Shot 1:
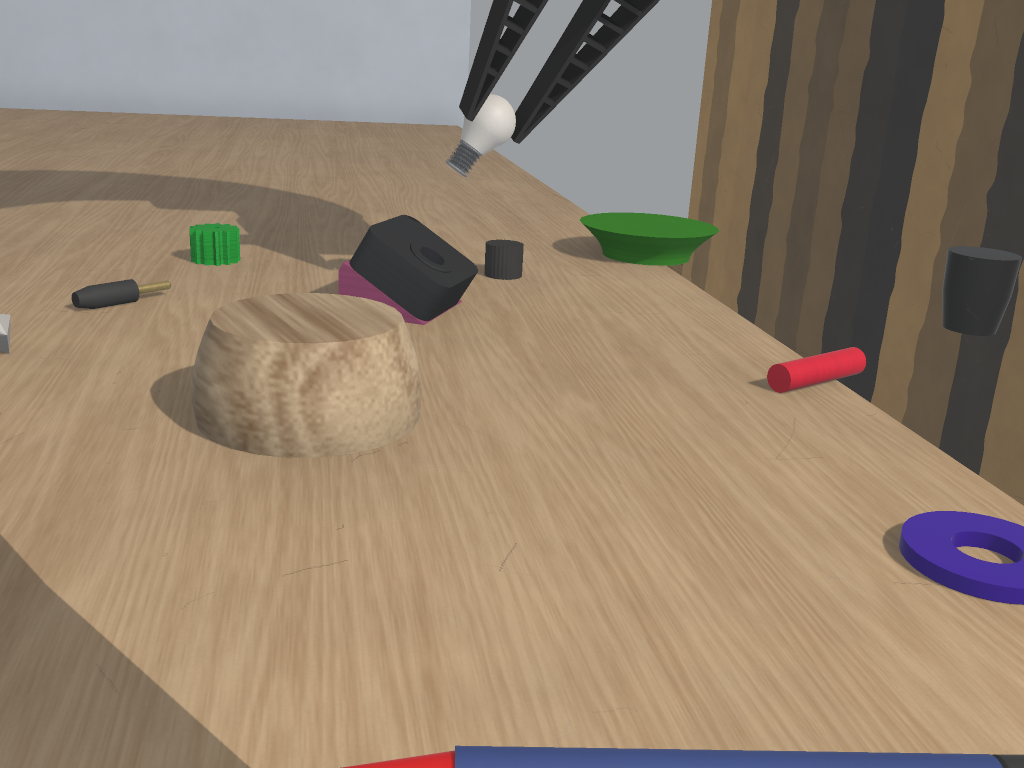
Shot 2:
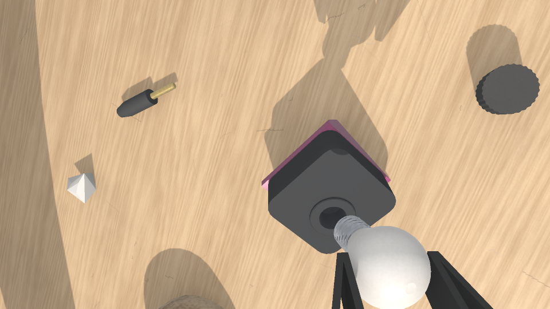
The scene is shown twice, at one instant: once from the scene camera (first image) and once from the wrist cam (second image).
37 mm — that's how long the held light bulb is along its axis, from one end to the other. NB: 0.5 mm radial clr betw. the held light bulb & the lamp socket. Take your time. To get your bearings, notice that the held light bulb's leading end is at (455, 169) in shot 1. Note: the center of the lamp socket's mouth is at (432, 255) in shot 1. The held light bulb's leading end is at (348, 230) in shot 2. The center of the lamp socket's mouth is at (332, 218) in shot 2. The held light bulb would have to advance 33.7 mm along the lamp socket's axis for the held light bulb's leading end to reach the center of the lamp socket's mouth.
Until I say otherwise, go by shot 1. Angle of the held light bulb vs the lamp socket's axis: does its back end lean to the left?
No
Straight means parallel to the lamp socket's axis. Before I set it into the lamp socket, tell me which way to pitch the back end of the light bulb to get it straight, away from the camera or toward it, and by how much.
Toward the camera by 20°
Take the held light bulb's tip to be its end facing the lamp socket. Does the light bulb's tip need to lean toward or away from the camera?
It needs to lean away from the camera.
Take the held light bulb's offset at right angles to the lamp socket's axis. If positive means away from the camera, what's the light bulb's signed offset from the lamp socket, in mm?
+17.3 mm
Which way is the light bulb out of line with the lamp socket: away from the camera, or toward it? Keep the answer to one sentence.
It is out of line away from the camera.
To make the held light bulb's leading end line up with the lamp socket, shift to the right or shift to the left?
Right
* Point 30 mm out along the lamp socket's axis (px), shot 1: (466, 200)
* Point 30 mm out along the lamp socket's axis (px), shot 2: (344, 265)
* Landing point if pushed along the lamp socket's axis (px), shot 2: (333, 180)
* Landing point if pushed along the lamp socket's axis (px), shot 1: (418, 230)
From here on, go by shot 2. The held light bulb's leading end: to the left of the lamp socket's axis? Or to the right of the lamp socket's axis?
Right
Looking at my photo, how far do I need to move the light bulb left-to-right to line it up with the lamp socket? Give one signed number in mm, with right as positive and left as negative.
-4.7 mm
